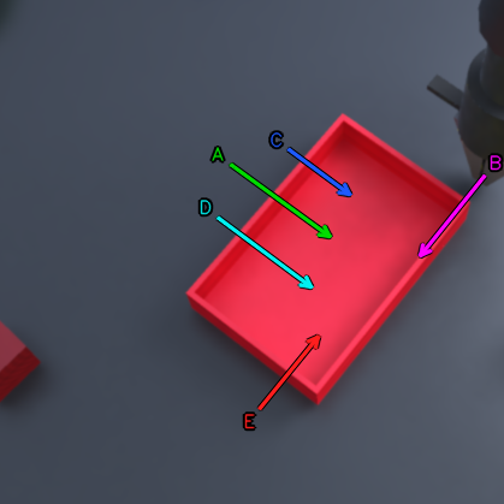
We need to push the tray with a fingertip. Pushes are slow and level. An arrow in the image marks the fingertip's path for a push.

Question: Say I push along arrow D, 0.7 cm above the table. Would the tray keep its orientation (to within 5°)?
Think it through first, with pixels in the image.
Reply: The push goes from (218, 218) to (311, 286).
In the image, it goes mostly right.
The center of mass is at (330, 258).
The push's line passes below the center of mass.
Pushing right, below the center of mass, turns it counterclockwise.
Answer: No
